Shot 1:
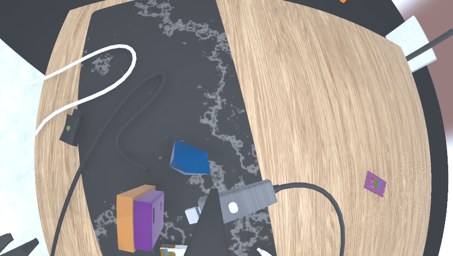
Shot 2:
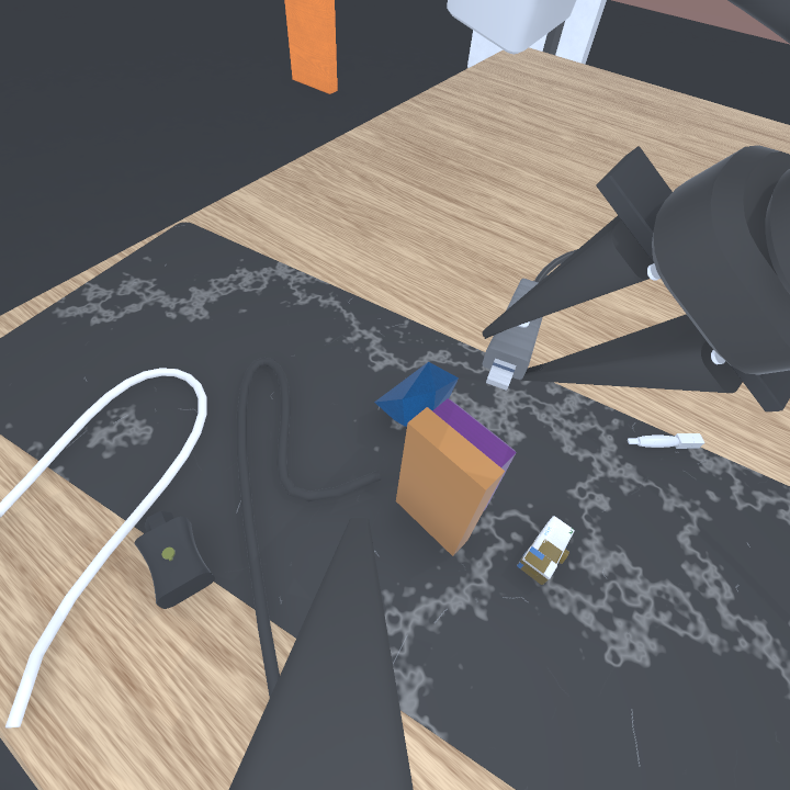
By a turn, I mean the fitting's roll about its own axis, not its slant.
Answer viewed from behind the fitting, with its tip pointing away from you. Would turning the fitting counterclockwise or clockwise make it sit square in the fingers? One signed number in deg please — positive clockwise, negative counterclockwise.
-30
